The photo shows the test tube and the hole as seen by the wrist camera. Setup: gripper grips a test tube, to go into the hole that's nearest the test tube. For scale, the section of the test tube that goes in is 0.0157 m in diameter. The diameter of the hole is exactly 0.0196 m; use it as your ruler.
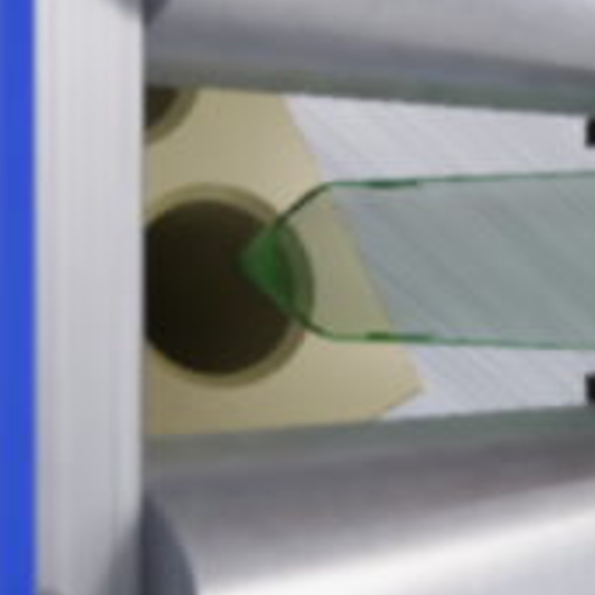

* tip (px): (257, 260)
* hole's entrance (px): (219, 285)
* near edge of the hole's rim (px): (138, 313)
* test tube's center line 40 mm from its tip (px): (521, 260)
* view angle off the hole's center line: 28°
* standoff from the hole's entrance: 16.0 mm
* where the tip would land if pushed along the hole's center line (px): (187, 285)

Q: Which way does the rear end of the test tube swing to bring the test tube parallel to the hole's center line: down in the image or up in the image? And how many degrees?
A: up, 11°

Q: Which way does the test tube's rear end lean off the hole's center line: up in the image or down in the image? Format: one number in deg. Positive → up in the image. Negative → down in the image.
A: -11

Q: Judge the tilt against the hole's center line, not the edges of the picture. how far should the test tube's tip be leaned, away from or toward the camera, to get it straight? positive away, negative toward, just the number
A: +4°

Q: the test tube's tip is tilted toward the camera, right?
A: yes

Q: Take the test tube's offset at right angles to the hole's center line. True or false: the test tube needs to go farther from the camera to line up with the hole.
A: True

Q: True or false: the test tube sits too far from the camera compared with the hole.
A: False
